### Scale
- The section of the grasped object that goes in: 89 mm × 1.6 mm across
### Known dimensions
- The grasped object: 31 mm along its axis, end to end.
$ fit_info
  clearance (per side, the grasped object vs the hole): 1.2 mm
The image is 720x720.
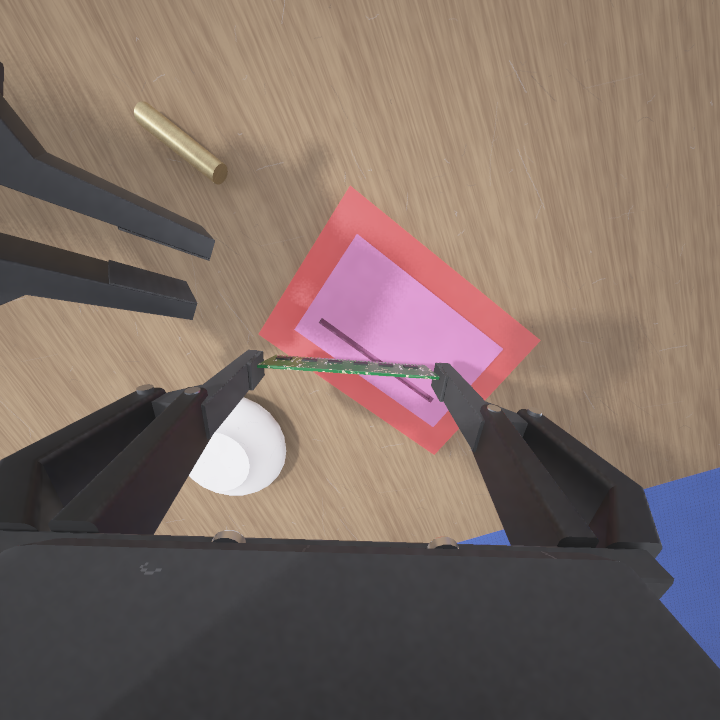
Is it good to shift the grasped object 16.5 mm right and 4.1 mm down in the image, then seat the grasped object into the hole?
Not yet. Tilt the grasped object's back end 4° left and 4° down in the image, pivoting on its leading end. Turn it 32° clockwise, as seen from its back end. Then make that move, and slide it straight in.
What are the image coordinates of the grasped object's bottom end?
(351, 361)
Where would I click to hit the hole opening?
(378, 361)
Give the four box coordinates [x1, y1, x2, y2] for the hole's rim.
[318, 317, 434, 402]
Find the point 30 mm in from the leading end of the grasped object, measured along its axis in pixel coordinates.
(349, 372)
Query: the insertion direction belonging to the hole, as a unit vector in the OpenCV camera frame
[0.03, -0.27, 0.96]
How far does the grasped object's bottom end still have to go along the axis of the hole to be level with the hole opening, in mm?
Can't tell exactly when looking along the axis: probably 2 to 21 mm. A side view would settle it.
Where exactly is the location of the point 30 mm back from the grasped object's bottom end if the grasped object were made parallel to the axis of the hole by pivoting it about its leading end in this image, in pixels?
(345, 376)
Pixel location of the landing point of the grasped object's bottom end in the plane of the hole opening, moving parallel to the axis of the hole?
(352, 355)
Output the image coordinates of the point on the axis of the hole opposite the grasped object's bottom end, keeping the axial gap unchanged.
(378, 367)
